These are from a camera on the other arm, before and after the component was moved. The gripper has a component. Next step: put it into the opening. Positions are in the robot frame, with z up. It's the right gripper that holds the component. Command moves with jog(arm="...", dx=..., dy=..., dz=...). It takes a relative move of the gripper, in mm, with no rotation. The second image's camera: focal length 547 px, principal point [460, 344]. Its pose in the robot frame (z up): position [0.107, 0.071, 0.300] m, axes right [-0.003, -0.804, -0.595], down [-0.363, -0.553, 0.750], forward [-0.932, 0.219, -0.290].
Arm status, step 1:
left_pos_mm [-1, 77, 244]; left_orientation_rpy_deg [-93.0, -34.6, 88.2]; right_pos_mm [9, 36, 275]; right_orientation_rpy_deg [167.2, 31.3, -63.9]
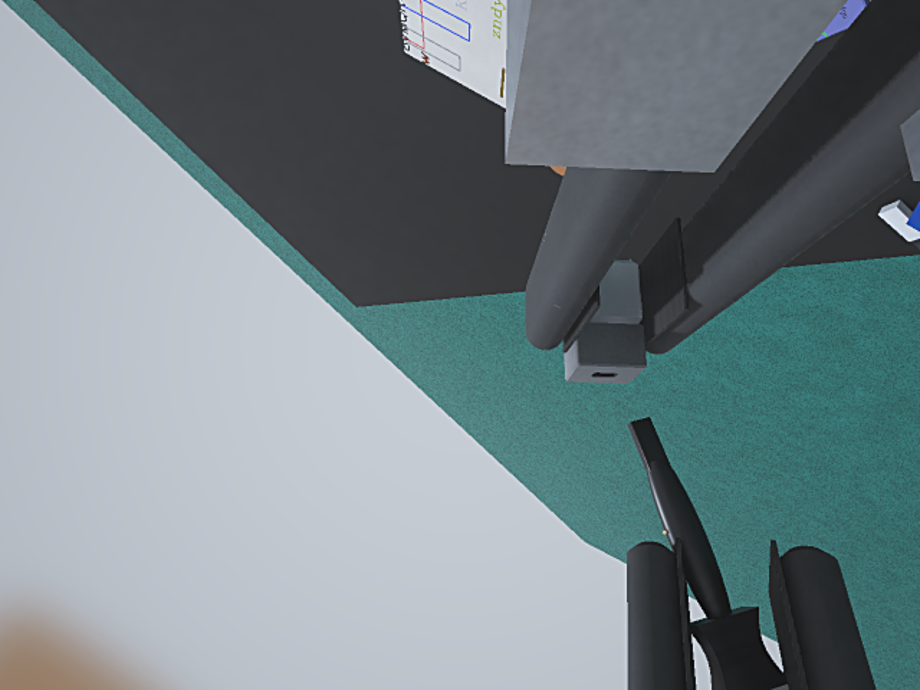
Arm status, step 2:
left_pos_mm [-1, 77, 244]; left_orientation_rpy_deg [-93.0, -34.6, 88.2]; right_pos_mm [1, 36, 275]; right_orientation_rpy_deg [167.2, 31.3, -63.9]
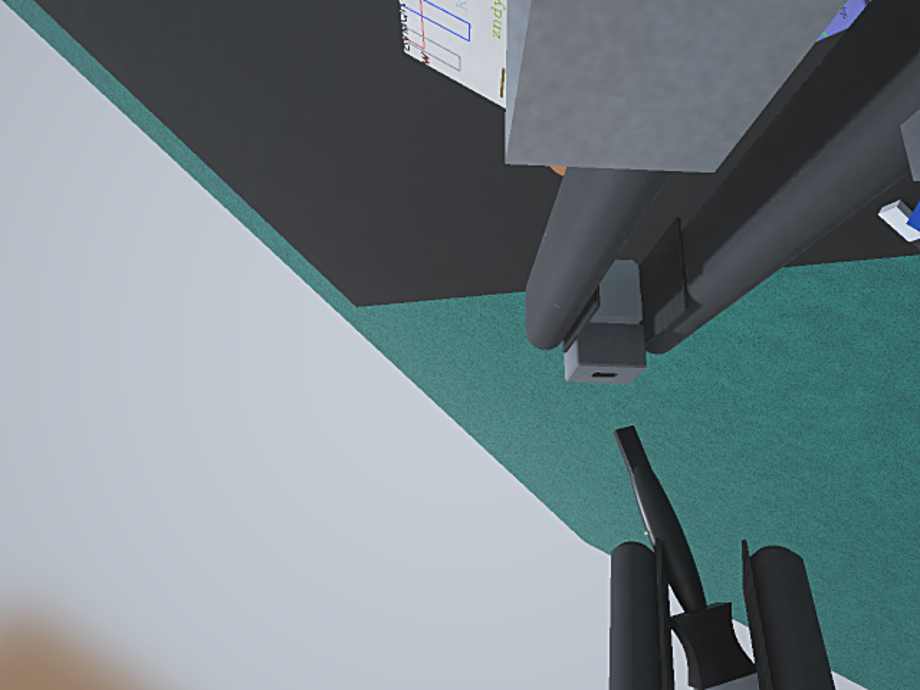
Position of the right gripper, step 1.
[9, 36, 275]
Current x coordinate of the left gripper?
-1
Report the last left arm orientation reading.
[-93.0, -34.6, 88.2]
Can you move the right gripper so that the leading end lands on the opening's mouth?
jog(arm="right", dx=2, dy=9, dz=-7)
